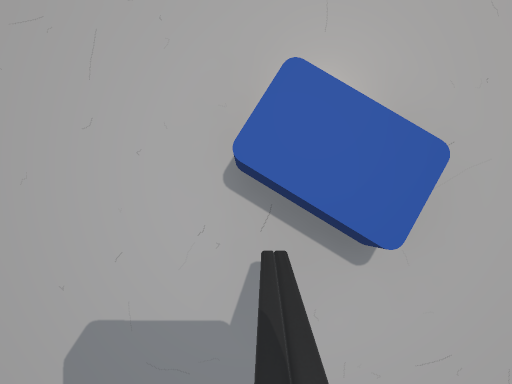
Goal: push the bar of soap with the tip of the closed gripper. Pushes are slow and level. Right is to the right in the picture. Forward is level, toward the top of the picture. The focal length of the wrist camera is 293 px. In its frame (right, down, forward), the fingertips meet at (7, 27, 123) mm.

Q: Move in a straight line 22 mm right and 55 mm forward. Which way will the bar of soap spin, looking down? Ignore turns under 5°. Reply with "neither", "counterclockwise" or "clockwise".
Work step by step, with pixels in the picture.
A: The push goes from (273, 256) to (321, 129).
In the picture, it goes mostly up.
The center of mass is at (333, 156).
The push's line passes left of the center of mass.
Pushing up, left of the center of mass, turns it clockwise.
Answer: clockwise

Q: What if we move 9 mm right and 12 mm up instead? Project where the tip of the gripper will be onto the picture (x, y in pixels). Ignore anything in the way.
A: (300, 260)

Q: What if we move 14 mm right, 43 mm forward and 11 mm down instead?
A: (299, 161)
